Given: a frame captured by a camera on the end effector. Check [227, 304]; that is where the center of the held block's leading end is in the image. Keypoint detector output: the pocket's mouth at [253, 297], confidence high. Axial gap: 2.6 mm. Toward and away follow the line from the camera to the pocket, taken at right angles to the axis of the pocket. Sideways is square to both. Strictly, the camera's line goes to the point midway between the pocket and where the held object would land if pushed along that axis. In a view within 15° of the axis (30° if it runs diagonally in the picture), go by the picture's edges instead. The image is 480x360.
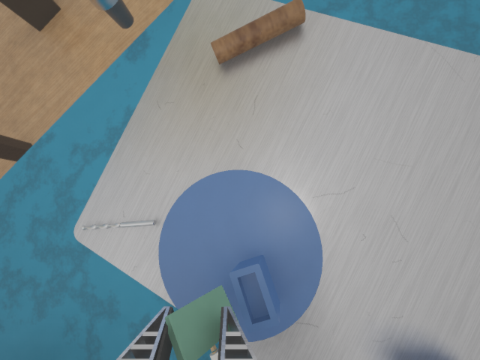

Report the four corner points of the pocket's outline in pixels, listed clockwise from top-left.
[237, 277], [254, 272], [270, 319], [252, 324]

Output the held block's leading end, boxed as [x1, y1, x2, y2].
[217, 286, 238, 324]

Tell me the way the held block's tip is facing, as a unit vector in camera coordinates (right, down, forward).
[0.63, -0.05, 0.78]

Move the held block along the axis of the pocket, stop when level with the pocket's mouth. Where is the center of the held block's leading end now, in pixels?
[228, 303]

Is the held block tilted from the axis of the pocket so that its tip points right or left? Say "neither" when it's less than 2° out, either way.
Right

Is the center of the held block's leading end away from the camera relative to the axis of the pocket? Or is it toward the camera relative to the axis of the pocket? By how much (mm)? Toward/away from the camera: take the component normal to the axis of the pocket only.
Away, 9.7 mm

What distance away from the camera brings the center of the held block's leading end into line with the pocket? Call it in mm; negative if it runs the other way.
-9.7

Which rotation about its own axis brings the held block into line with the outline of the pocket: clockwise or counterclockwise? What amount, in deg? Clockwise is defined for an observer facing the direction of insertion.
Clockwise, 13°

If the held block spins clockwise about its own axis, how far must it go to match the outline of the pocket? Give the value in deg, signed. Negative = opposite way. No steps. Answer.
13

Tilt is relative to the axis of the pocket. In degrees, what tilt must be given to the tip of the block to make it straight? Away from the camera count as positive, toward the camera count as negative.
+22°

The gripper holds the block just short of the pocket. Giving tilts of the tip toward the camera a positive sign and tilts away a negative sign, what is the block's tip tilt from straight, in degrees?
+22°
